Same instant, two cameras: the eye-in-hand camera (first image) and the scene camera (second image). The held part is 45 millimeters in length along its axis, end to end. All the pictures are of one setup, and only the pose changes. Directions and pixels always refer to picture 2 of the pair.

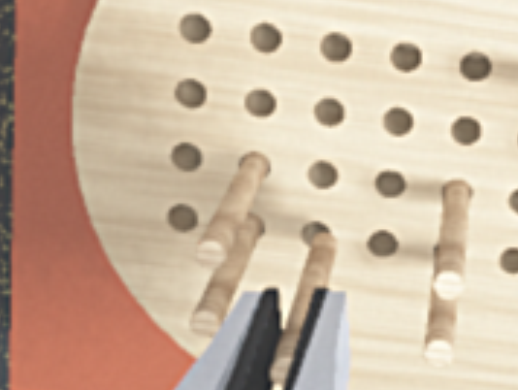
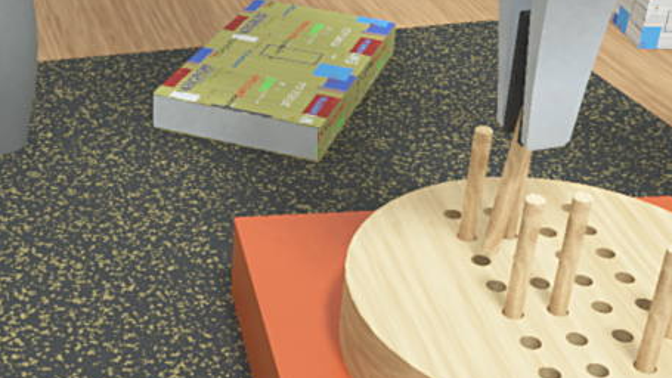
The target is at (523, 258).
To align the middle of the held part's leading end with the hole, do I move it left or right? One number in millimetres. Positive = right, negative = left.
9

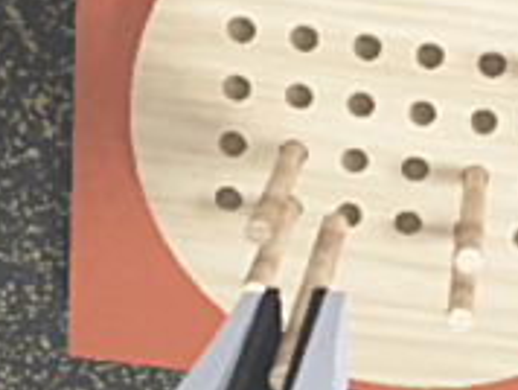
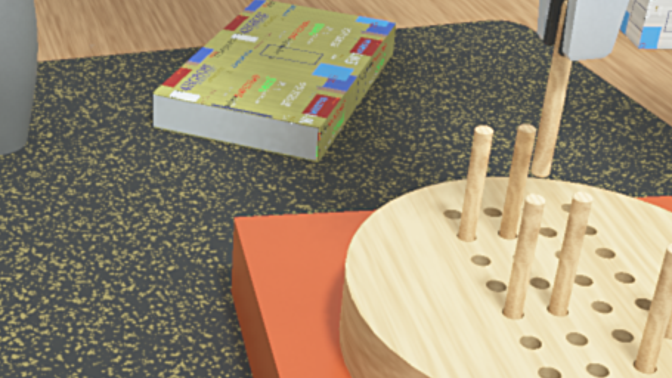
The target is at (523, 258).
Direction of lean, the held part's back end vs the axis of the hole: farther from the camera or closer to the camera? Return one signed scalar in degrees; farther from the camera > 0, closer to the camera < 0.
0
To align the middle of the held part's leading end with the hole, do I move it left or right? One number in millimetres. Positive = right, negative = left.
0
